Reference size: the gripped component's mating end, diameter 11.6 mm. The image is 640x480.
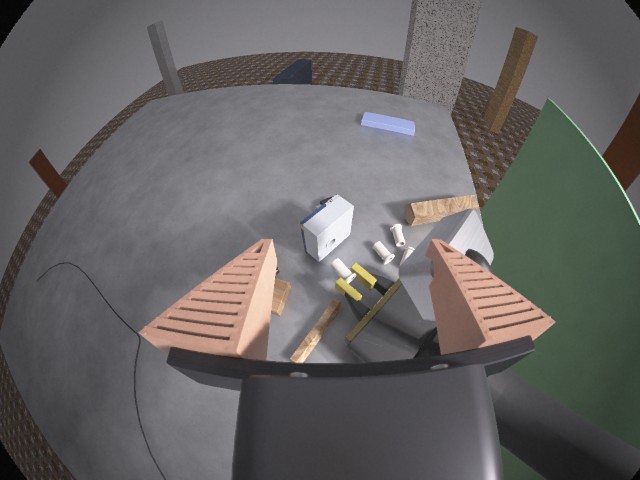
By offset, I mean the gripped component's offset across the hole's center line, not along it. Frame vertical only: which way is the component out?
Toward the bottom
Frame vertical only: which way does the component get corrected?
Toward the top
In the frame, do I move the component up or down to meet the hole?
up
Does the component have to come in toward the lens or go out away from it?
out
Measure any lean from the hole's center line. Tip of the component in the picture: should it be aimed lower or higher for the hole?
lower
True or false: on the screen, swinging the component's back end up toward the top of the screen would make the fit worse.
False
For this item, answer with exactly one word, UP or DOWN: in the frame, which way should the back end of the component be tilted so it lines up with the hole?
UP
